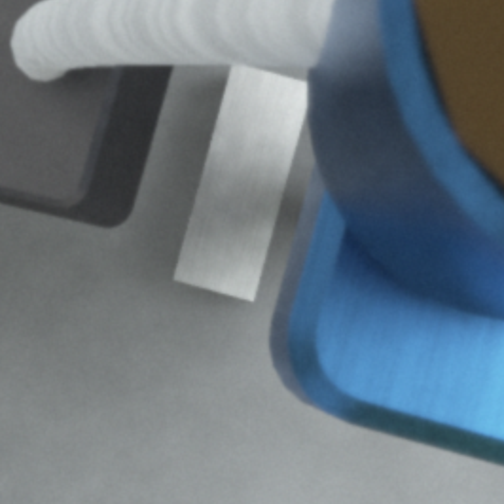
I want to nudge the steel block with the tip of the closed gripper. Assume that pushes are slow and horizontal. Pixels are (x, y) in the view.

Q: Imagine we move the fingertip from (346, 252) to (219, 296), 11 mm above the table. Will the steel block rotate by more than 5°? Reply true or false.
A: true
